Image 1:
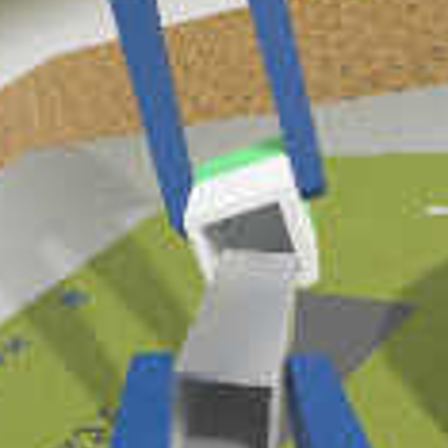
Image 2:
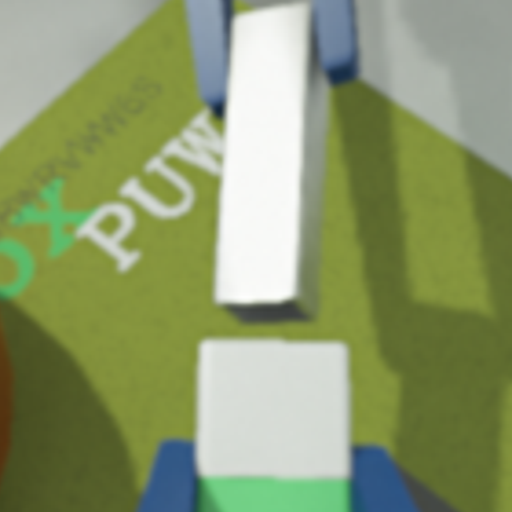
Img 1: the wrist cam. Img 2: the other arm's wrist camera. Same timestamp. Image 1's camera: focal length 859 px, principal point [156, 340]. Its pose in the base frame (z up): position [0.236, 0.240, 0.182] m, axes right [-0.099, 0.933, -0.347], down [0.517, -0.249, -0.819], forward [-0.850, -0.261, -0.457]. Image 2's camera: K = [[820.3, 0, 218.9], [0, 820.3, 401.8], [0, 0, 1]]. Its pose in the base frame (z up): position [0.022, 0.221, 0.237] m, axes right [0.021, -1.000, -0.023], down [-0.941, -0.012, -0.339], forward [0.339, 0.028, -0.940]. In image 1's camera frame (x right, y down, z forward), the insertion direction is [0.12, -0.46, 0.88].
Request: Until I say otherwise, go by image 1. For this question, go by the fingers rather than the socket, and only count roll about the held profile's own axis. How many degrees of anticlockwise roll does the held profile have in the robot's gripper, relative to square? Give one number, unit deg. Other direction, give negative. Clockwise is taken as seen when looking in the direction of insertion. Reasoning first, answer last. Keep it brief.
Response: Across its tip, its midline runs from [219, 285] to [296, 290]
Square in the fingers, that would run from [219, 285] to [296, 290]
So it's rolled about 0°
Answer: 0

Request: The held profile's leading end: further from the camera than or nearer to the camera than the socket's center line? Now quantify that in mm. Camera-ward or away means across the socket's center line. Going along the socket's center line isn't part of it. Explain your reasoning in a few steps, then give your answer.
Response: Image 1: tip at [257, 288], socket at [251, 250]
Image 2: tip at [267, 312], socket at [270, 365]
Let g be the gap along the axis, d the offset away from image 1's camera, and s the offset to the right in image 1
s ≈ 1.6 mm
In image 1 it looks 7.3 mm out along the axis: 0.37 g + 0.93 d - 0.01 s = 7.3
In image 2 it looks 9.3 mm out along the axis: 0.95 g - 0.31 d - 0.1 s = 9.3
Solving: g = 11.1 mm, d = 3.5 mm
Answer: further, 3.5 mm

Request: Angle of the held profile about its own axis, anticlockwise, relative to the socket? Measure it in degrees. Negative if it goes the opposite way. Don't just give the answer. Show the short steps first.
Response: Across its tip, its midline runs from [219, 285] to [296, 290]
Matched to the socket, that would run from [221, 298] to [294, 277]
So it's rolled about 21° clockwise
Answer: -21

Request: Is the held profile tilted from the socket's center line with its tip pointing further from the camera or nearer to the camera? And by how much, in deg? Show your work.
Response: If it were straight, the held profile would be seen about 24° from end-on
It's seen about 21° from end-on
Its tail end leans 24 - 21 = 3° nearer to the camera, so its tip points further from the camera
Answer: further, 3°
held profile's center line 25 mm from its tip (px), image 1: [244, 339]
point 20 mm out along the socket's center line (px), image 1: [249, 290]
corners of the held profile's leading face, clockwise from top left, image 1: [220, 249], [299, 254], [293, 326], [218, 320]
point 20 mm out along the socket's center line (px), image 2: [270, 256]
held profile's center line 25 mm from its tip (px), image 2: [274, 180]
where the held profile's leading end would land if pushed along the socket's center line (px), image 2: [267, 372]
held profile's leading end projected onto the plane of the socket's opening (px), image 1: [258, 266]

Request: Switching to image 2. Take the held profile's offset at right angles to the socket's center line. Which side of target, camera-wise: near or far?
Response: Far.

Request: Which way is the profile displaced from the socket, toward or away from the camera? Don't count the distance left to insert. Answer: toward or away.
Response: away
